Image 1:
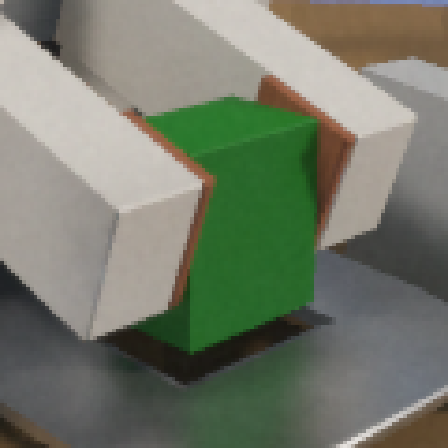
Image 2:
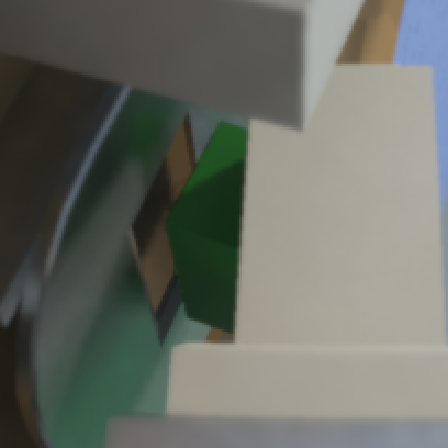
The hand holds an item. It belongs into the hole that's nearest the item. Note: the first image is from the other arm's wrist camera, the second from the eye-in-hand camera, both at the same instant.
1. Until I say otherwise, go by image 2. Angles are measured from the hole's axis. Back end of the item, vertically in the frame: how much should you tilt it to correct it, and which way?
2°, up
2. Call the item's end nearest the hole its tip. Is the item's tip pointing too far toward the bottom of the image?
No
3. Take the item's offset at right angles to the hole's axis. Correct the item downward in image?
Yes
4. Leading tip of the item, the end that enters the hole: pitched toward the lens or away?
Away
